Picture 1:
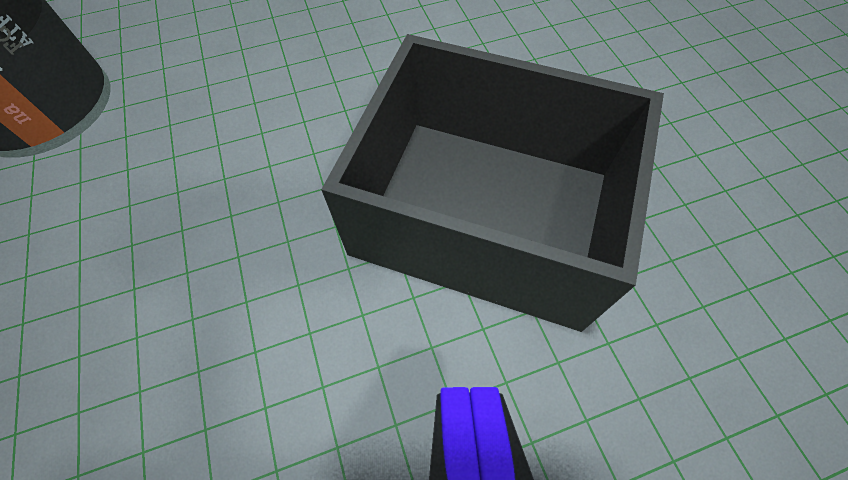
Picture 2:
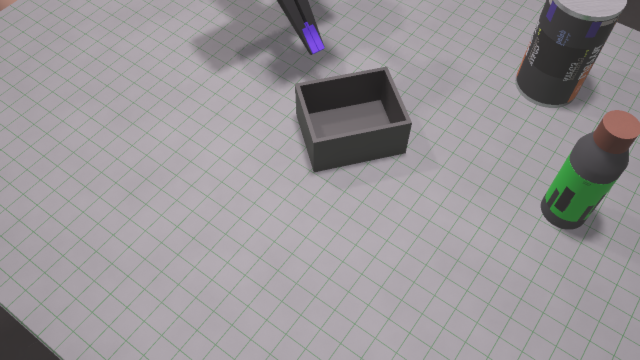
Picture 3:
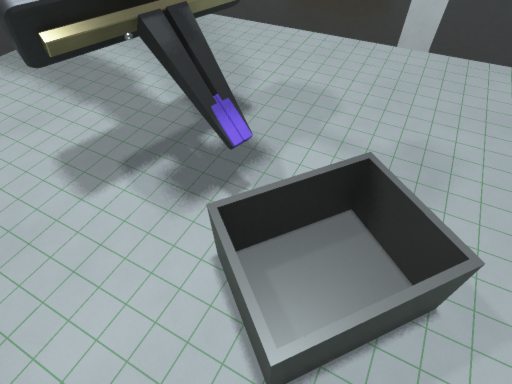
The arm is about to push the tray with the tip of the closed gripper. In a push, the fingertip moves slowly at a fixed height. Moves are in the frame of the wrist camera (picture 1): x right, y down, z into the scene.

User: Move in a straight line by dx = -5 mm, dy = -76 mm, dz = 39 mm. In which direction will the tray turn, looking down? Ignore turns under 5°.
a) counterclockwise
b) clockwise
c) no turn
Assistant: b

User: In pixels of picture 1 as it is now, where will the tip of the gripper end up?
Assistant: [442, 136]

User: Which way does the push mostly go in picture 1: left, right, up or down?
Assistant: up

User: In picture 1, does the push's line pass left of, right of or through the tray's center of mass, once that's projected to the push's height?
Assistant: Left of it

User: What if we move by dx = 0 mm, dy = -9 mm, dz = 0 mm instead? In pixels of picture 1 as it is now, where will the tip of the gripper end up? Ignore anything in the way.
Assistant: [468, 362]

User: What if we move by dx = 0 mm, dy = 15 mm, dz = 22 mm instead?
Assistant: [461, 421]

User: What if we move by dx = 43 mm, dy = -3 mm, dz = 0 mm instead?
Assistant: [636, 387]
